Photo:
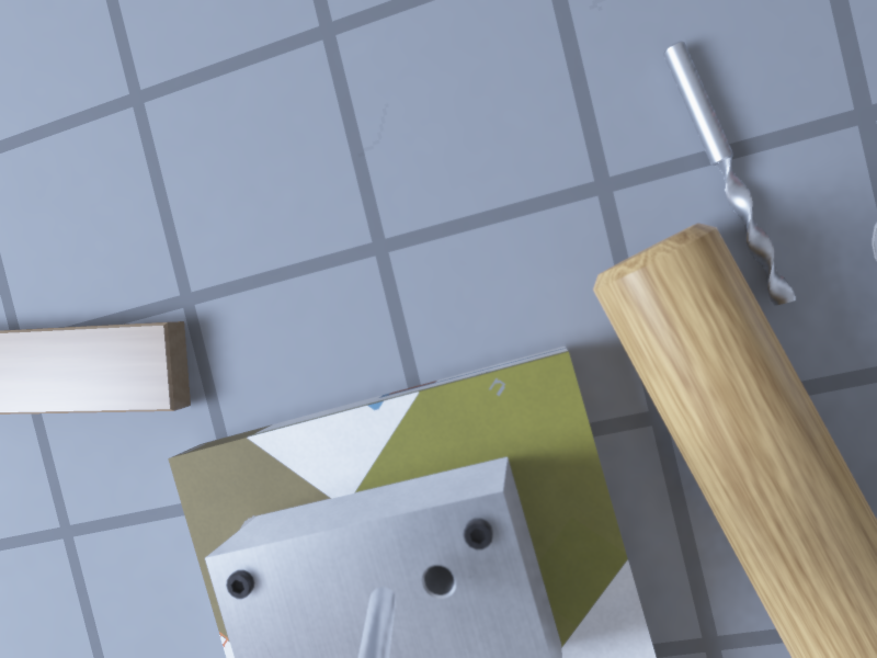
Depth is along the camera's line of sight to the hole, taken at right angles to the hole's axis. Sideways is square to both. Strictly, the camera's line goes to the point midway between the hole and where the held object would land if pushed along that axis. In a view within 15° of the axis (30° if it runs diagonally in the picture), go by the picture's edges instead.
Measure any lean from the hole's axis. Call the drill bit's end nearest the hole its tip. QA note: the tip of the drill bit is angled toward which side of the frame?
Left
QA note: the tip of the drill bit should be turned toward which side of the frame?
Right
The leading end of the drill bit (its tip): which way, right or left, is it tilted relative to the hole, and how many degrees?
Left, 11°
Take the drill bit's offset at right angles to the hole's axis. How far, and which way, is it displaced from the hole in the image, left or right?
7 mm left
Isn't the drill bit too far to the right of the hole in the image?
No
